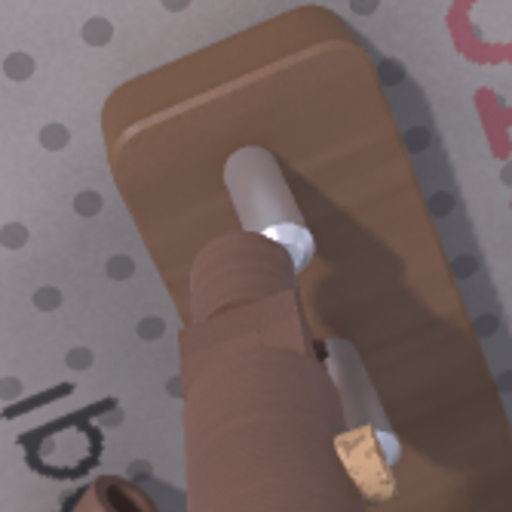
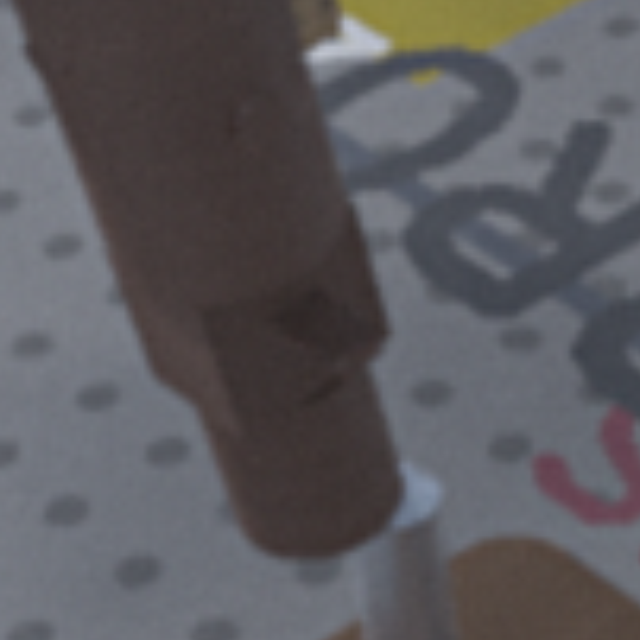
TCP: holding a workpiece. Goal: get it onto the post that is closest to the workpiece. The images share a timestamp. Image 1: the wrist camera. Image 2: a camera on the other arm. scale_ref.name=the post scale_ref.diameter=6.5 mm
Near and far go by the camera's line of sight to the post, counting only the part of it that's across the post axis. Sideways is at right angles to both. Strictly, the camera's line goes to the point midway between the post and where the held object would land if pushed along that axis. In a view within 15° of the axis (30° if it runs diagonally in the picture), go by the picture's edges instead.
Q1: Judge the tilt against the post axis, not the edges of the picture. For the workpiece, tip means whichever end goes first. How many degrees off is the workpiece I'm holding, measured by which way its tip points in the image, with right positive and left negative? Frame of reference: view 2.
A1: 6°
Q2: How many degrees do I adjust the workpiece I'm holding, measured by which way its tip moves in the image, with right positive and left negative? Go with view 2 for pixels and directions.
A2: -6°
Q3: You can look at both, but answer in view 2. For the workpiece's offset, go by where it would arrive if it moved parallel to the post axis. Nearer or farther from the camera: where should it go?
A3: farther
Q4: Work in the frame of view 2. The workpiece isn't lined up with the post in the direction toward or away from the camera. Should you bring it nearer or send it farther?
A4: Farther
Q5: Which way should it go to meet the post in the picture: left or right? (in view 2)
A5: Right
